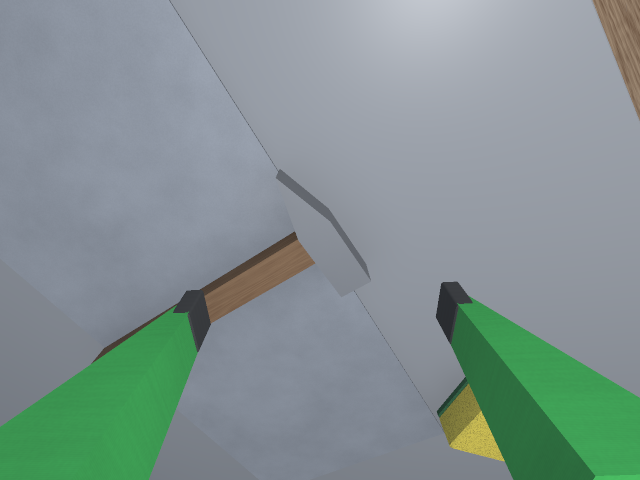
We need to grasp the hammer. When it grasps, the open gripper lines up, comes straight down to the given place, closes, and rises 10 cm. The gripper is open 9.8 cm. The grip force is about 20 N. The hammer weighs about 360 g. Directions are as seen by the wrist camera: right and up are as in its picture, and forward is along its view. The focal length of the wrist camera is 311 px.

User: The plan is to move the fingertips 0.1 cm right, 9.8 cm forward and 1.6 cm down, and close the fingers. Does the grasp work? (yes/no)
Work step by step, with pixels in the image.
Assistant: Open fingertips: [257, 300] and [389, 296]
Their height above the table: 1.2 cm
Way in: a finger hits the hammer at [253, 296].
Answer: no

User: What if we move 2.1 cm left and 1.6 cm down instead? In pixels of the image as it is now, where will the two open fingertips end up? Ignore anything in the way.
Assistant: [157, 344] and [387, 337]

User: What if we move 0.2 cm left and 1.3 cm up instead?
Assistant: [203, 277] and [433, 269]
